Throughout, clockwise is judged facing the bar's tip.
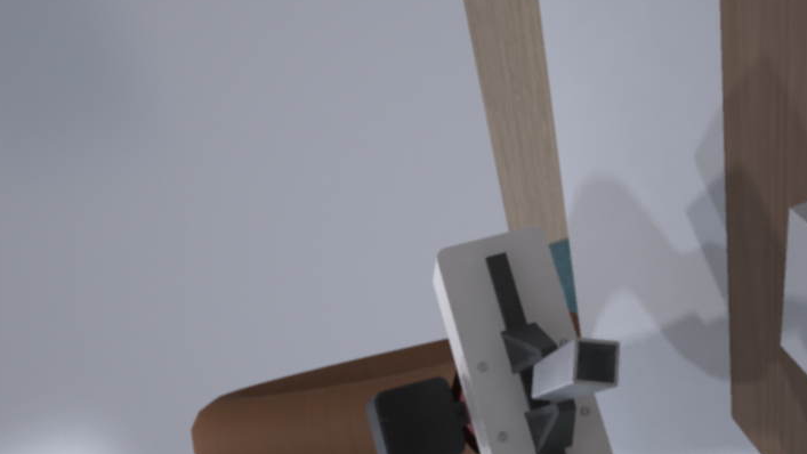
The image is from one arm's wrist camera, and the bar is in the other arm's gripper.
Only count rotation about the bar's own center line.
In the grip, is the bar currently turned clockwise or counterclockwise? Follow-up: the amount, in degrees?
21 degrees clockwise

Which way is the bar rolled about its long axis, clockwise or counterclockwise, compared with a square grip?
Clockwise
